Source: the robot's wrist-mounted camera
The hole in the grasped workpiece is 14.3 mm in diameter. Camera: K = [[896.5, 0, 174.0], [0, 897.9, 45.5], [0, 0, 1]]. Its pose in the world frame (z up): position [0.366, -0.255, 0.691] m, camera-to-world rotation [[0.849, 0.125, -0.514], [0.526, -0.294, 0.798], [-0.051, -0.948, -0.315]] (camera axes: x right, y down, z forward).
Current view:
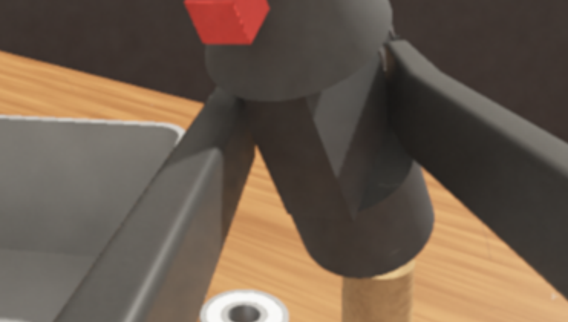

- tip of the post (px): [378, 258]
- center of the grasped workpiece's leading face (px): [366, 223]
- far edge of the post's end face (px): [378, 240]
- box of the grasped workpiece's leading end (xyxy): [302, 172, 434, 279]
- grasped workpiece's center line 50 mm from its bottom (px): [292, 23]
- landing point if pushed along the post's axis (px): [366, 268]
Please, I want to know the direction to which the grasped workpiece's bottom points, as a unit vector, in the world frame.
[0.10, 0.43, -0.90]
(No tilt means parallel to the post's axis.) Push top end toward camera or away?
away
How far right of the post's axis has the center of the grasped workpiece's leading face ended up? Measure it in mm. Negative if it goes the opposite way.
-2.3
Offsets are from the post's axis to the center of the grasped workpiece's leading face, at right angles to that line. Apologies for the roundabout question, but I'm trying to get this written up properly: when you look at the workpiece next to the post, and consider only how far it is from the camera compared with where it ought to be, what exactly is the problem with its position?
It's too close to the camera
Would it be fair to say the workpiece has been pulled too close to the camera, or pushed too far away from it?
pulled
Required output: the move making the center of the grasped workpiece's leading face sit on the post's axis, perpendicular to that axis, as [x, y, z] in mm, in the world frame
[0.9, 4.1, 0.0]
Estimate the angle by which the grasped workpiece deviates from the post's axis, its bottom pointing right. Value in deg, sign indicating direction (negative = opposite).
14
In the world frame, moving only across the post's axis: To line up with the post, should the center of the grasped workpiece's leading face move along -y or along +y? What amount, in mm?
+y, 4.1 mm
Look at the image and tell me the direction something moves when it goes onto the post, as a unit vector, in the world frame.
[0.00, 0.00, -1.00]
